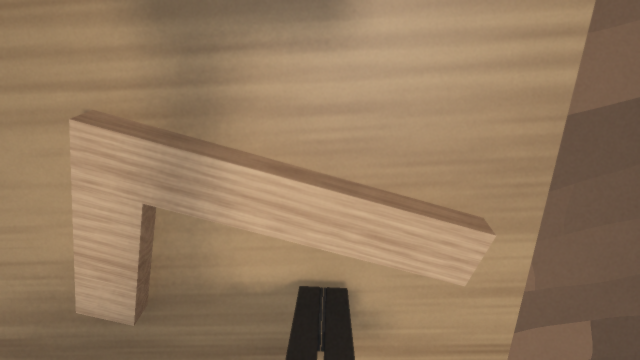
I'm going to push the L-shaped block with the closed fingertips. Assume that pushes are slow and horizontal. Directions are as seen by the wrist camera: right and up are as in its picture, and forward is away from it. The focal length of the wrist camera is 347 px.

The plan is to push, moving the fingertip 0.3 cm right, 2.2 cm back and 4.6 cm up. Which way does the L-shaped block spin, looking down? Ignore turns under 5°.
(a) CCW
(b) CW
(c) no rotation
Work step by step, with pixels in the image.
The push goes from [322, 297] to [332, 183].
In the image, it goes mostly up.
The center of mass is at [232, 218].
The push's line passes right of the center of mass.
Pushing up, right of the center of mass, turns it counterclockwise.
Answer: a

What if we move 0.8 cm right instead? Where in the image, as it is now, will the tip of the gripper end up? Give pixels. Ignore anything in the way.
[343, 297]
